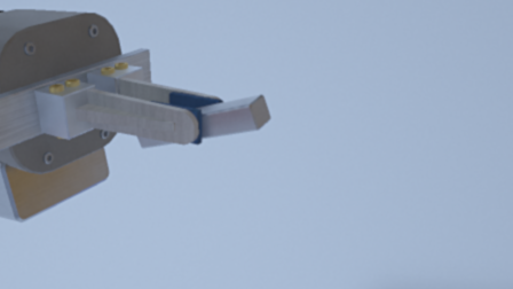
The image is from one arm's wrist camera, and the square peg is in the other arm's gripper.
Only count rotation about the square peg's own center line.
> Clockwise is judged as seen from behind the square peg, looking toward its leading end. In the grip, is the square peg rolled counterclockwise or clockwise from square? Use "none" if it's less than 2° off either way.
clockwise
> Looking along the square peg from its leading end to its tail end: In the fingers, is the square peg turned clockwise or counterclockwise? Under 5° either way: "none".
counterclockwise
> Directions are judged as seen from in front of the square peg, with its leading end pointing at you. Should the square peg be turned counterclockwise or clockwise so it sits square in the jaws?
clockwise
